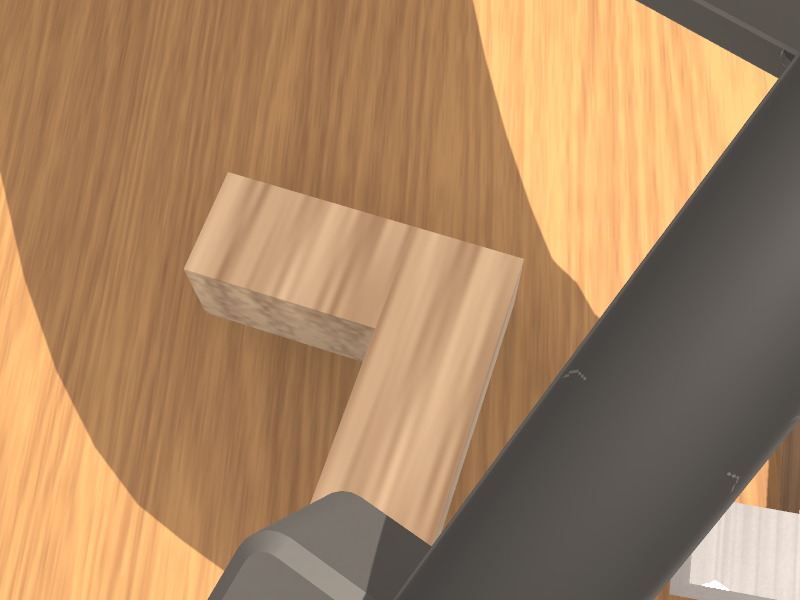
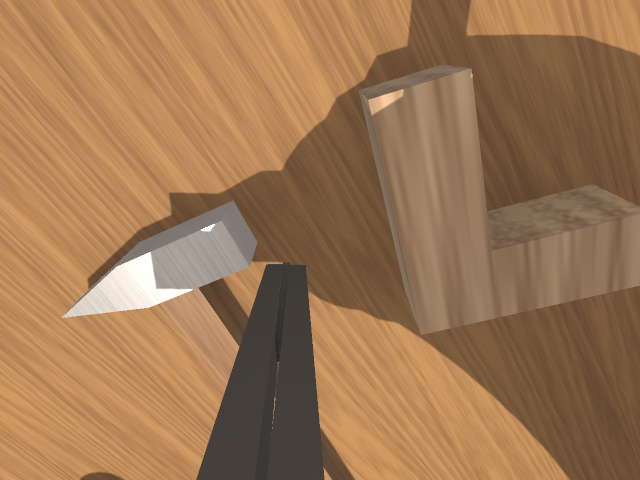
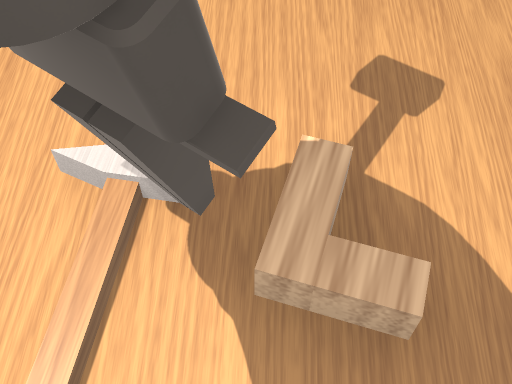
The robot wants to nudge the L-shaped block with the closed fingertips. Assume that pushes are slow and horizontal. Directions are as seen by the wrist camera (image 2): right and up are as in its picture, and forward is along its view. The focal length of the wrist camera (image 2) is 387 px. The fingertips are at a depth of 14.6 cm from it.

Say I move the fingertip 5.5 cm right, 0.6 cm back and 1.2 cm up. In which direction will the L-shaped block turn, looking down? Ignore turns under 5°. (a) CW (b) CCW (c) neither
c

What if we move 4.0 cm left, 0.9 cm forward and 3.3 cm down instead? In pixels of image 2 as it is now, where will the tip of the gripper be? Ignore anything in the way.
(188, 354)

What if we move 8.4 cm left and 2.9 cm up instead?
(64, 198)
